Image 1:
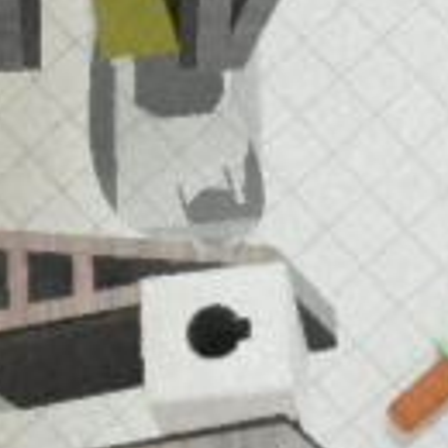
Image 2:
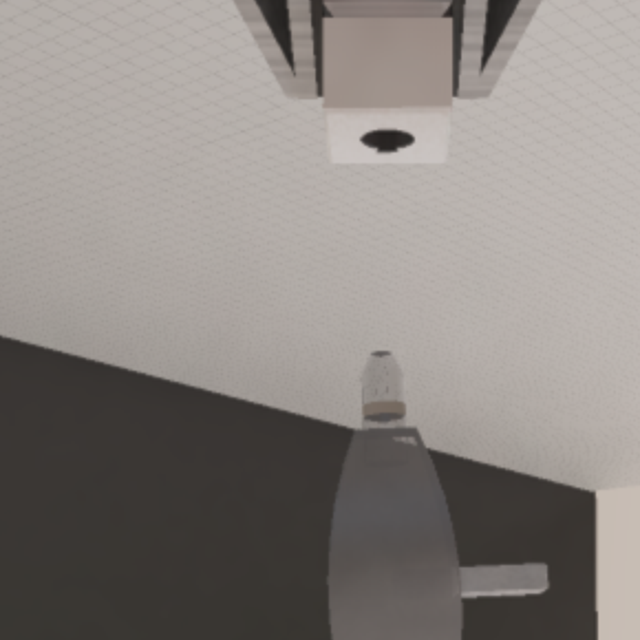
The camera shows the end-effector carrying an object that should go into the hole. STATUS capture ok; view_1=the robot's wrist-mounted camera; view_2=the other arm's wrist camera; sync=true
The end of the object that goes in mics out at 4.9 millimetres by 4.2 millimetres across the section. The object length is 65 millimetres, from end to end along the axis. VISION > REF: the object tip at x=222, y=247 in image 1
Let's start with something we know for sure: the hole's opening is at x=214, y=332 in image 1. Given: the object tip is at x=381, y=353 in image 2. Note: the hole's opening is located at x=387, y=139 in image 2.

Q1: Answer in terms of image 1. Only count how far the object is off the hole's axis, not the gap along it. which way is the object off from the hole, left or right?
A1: right

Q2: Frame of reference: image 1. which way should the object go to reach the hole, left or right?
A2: left

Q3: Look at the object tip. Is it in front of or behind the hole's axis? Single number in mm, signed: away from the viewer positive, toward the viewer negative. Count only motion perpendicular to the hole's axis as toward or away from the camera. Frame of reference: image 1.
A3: -1.5

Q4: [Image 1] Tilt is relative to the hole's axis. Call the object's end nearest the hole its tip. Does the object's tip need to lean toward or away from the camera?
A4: It needs to lean away from the camera.

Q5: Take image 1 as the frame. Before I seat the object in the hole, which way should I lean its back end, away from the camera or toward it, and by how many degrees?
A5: Toward the camera, by 3 degrees.
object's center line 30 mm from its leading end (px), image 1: x=165, y=54
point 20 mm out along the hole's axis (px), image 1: x=181, y=244
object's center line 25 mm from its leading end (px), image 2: x=393, y=610
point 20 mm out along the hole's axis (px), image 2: x=387, y=347
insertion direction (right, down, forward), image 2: [0.00, -1.00, 0.05]
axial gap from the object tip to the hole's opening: 19.8 mm
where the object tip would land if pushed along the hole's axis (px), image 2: x=381, y=152
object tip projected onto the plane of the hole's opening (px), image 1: x=251, y=334
